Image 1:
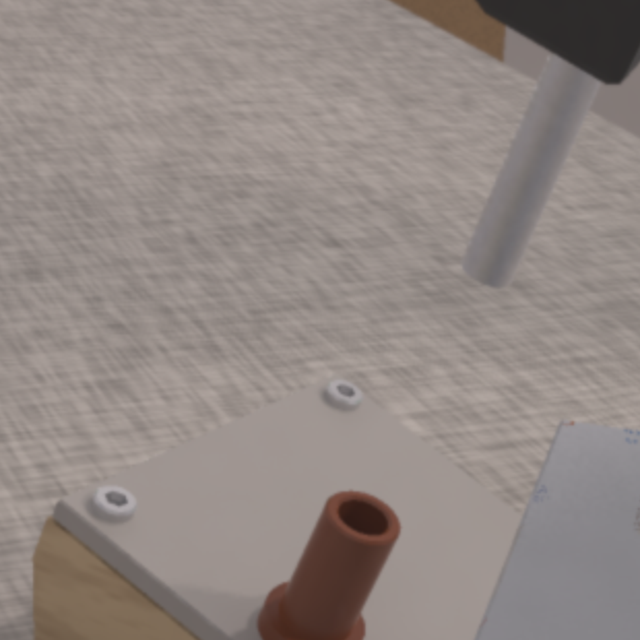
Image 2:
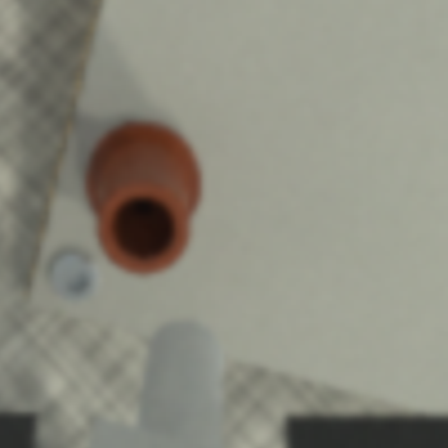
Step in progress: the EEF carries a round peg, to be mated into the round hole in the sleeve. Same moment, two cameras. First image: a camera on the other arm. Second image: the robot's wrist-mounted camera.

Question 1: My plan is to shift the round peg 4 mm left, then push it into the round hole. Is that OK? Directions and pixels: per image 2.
Not yet. Swing the round peg's rear end 2.7° right, pivoting on its leading end. Then make that move, and push it straight in.

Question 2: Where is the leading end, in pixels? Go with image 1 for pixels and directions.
(486, 270)

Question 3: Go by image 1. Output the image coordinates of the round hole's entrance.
(364, 515)

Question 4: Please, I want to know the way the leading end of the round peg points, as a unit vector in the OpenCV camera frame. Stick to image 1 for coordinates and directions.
[-0.42, 0.74, 0.53]

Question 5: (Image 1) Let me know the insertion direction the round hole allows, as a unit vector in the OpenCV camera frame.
[-0.45, 0.75, 0.49]

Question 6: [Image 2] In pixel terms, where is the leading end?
(184, 357)

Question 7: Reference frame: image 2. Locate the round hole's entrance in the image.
(143, 228)

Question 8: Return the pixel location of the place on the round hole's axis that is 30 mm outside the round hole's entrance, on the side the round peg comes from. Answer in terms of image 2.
(142, 314)

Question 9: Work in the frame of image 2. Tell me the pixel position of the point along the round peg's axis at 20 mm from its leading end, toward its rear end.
(178, 438)

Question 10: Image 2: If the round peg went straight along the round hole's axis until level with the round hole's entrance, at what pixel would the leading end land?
(176, 229)

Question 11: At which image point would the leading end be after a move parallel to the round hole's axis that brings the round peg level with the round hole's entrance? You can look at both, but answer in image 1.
(375, 502)

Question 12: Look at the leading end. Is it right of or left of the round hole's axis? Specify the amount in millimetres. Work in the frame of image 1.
Right, 1 mm

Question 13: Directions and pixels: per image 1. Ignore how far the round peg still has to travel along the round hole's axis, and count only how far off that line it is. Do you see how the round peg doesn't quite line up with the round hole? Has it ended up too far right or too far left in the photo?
It's ended up too far right.

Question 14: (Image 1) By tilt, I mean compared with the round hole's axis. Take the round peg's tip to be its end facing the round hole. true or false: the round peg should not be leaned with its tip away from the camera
true
